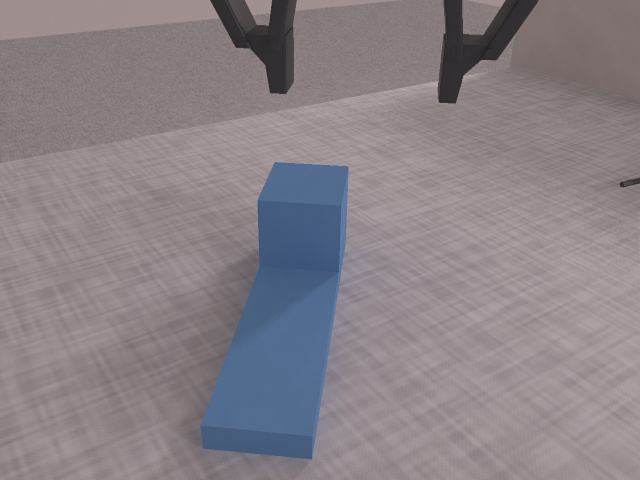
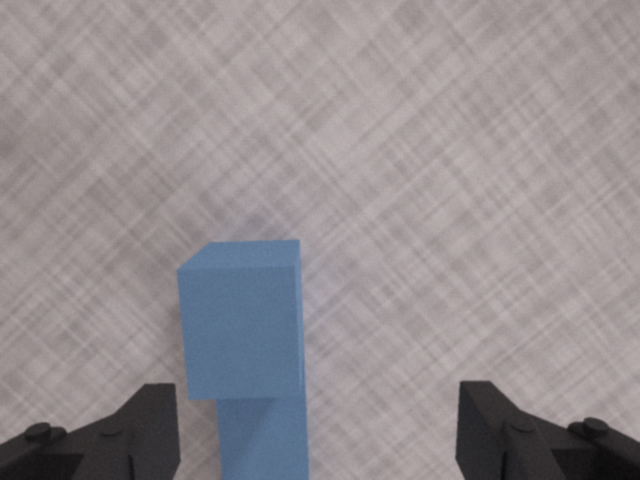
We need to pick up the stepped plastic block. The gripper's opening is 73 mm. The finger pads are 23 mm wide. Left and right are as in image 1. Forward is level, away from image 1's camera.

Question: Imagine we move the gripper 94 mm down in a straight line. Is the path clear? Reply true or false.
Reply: false
